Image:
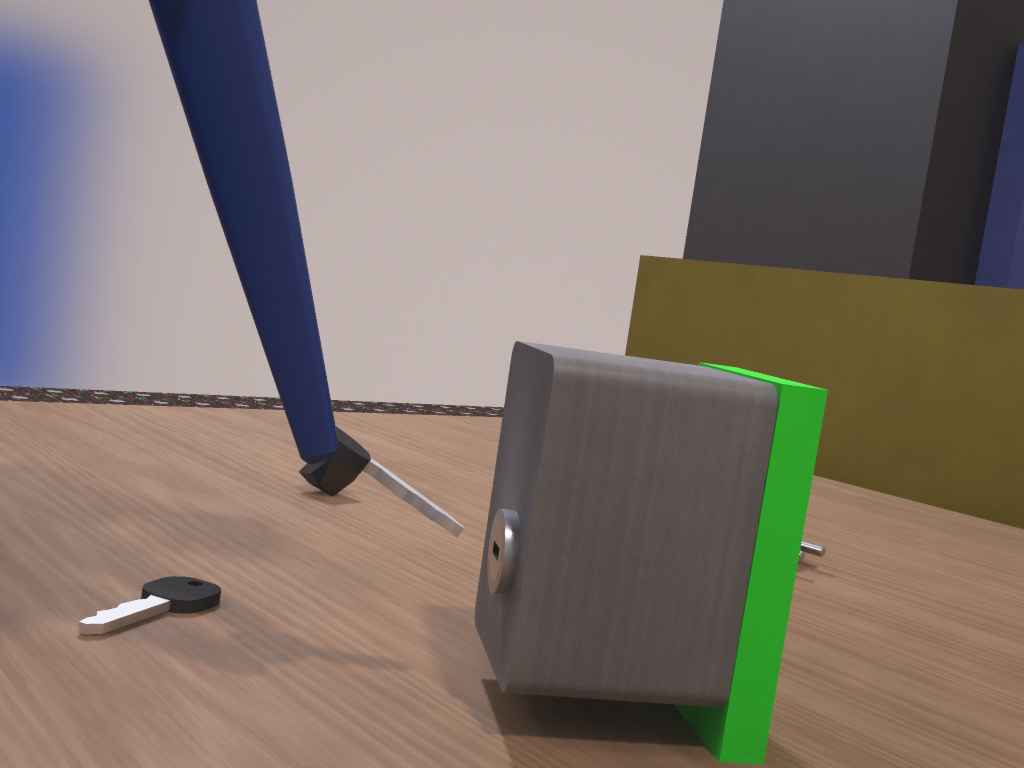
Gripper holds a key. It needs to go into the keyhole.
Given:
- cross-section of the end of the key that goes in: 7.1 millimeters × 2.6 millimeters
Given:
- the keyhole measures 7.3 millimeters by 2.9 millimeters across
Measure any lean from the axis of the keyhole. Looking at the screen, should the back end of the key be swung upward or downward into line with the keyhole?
downward
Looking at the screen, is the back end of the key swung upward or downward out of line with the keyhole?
upward
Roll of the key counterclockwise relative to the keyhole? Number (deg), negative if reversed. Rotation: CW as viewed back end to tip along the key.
0
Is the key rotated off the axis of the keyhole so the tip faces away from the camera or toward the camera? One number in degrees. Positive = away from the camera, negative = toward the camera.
9
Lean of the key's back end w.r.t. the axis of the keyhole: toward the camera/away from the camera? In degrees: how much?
9° toward
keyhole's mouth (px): [496, 550]
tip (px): [459, 531]
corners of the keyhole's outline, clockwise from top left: [494, 540], [499, 548], [497, 561], [492, 552]
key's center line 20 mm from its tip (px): [388, 480]
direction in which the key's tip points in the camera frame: [0.77, 0.60, 0.23]
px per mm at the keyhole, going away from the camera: 0.9
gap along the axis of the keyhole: 7.9 mm
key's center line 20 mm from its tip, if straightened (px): [370, 522]
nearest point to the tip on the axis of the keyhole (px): [461, 547]
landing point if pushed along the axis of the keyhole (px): [494, 535]
